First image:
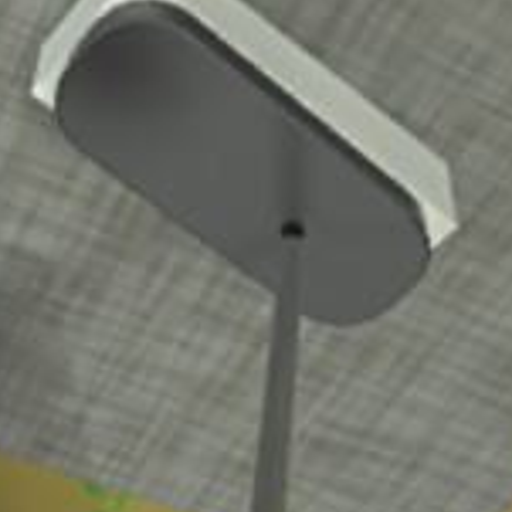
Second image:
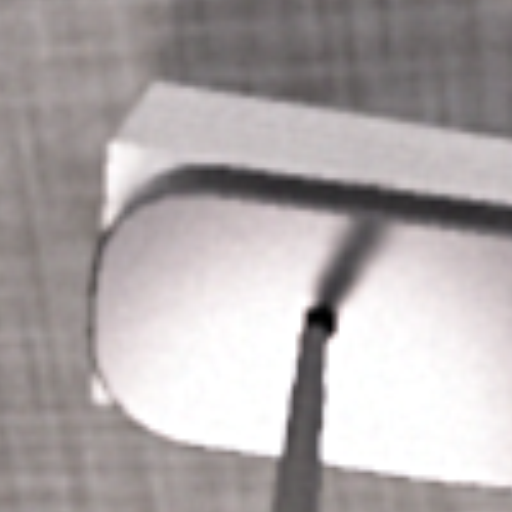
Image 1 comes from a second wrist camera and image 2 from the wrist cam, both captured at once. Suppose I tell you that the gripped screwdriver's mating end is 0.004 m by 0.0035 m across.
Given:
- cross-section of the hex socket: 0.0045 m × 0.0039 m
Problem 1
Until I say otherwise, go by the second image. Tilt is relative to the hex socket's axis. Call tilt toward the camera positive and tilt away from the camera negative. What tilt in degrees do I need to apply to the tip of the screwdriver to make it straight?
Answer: -2°
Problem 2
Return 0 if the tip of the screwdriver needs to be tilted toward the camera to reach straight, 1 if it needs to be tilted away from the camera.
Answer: 1
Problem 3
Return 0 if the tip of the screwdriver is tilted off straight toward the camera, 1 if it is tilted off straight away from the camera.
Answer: 0
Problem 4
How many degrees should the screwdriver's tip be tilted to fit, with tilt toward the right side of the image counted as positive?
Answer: 6°
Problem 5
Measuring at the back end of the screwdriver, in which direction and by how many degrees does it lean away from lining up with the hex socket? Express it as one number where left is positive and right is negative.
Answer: -6°
